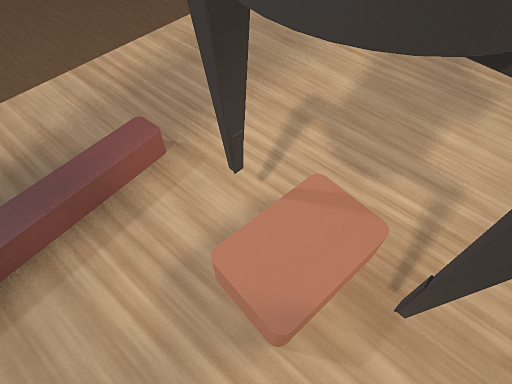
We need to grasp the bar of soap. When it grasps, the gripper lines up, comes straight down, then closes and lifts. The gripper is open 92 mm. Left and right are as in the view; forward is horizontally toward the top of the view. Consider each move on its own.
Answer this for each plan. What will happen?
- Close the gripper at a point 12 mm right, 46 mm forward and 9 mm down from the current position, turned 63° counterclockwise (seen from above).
The fingers miss it, and close on air.
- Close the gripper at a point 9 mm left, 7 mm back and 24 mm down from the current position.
It's held firmly, and lifts cleanly.
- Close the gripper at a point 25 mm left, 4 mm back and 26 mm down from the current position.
It's held firmly, and lifts cleanly.
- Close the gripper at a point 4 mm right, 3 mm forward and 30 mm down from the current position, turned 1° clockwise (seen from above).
It's held firmly, and lifts cleanly.
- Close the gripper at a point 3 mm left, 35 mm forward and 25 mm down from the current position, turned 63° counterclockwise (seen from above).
It slips out as the fingers close.
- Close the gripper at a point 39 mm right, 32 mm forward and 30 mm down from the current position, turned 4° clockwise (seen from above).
The fingers miss it, and close on air.
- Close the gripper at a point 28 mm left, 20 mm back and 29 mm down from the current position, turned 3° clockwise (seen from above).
It's held firmly, and lifts cleanly.
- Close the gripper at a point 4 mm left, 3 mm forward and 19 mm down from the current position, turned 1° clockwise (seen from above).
It's held firmly, and lifts cleanly.
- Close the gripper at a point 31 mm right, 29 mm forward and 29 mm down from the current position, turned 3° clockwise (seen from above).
A finger catches its edge, and pushes it aside.
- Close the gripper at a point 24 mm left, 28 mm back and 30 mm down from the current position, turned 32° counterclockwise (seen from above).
It slips out as the fingers close.
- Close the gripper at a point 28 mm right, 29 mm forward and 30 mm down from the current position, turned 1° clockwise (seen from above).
It slips out as the fingers close.
